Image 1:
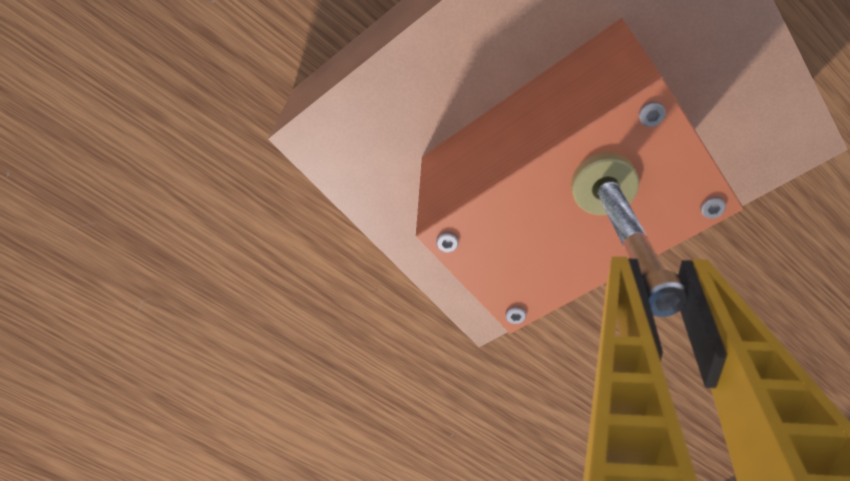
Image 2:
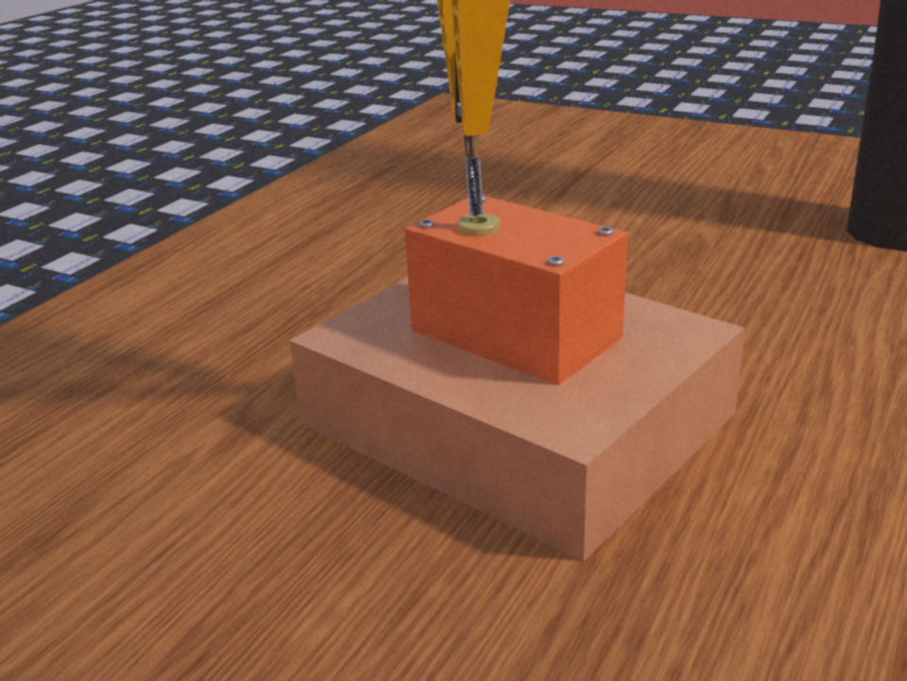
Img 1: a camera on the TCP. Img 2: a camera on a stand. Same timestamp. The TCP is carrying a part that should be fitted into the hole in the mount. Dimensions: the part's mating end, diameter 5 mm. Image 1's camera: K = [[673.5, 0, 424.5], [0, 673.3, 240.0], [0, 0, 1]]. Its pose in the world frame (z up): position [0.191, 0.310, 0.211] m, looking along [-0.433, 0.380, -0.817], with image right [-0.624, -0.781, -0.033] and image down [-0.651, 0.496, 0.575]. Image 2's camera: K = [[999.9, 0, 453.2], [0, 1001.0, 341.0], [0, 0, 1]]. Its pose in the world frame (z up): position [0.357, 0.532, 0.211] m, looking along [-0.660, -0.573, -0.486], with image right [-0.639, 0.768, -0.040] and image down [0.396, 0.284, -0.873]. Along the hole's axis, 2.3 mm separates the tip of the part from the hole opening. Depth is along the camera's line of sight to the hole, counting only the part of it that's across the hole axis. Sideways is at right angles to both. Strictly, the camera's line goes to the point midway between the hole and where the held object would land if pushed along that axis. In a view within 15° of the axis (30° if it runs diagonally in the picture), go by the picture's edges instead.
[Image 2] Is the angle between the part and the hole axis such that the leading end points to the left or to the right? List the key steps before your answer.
Leading end at (476, 214)
20 mm back along its center line: (472, 156)
If it were straight, that would be at (474, 157)
The difference has a component of 2.2 px to the left
At about 3.0 px/mm, that's 2.2 / 3.0 = 0.7 mm
Its back end leans asin(0.7 / 20) = 2° that way, so its leading end points to the right
Answer: right
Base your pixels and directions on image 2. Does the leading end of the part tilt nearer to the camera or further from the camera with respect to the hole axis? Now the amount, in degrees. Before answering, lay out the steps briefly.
Leading end at (476, 214)
20 mm back along its center line: (472, 156)
If it were straight, that would be at (474, 157)
The difference has a component of 1.2 px further from the camera
At about 0.98 px/mm, that's 1.2 / 0.98 = 1.2 mm
Its back end leans asin(1.2 / 20) = 3° that way, so its leading end points nearer to the camera
Answer: 3 deg nearer
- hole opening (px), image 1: (606, 188)
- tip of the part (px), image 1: (608, 191)
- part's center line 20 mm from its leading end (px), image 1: (635, 242)
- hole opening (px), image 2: (478, 220)
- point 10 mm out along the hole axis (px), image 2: (477, 192)
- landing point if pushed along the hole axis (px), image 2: (476, 220)
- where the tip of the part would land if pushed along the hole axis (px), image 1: (606, 186)
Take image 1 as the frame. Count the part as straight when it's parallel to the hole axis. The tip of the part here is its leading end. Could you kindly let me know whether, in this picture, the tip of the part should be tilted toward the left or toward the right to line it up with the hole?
The tip should be tilted toward the right.
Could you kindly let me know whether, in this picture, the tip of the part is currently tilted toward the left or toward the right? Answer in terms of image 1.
The tip is tilted toward the left.
